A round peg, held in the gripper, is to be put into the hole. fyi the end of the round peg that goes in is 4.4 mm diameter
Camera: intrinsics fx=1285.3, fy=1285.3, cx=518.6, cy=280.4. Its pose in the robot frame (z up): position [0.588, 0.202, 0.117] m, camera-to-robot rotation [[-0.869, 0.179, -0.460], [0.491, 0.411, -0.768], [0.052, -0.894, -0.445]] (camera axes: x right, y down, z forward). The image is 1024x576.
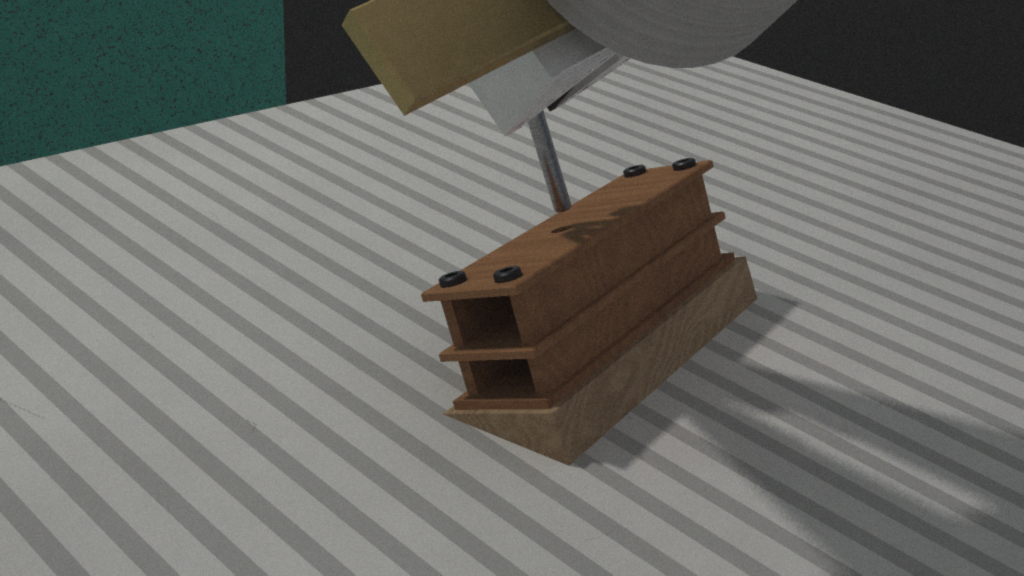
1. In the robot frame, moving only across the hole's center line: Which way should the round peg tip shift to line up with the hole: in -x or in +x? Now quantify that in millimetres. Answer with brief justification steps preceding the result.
Move right ≈ -1.6 mm, along [-0.86, 0.40, 0.30]
Move away from the camera ≈ -0.8 mm, along [-0.47, -0.85, -0.21]
x: -1.6 × -0.86 + -0.8 × -0.47 = 1.8 mm
Answer: +x, 1.8 mm

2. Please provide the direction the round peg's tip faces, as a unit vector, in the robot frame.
[-0.26, 0.21, -0.94]

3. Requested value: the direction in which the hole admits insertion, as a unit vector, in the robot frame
[-0.17, 0.33, -0.93]

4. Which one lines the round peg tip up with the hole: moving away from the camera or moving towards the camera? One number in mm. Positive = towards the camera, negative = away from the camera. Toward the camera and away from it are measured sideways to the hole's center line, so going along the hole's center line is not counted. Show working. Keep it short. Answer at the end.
Tip at (563, 209), hole at (561, 229)
Gap along the axis ≈ 4.6 mm
Pushed straight in, it lands at (567, 227)
Its miss has a component of 0.7 px away from the camera
Scale that way ≈ 0.88 px/mm
Offset = 0.7 / 0.88 = 0.8 mm
Answer: 0.8

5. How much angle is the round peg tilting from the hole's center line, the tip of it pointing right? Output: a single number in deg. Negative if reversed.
2

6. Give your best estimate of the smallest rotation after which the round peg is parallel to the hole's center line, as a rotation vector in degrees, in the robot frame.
[6, -5, -3]

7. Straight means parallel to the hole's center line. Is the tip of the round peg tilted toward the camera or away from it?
away

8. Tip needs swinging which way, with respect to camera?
Toward the camera.
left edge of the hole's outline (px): (551, 232)
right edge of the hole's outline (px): (571, 226)
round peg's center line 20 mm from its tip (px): (540, 132)
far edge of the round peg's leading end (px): (562, 206)
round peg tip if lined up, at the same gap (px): (556, 211)
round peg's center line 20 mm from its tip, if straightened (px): (542, 128)
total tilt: 9°
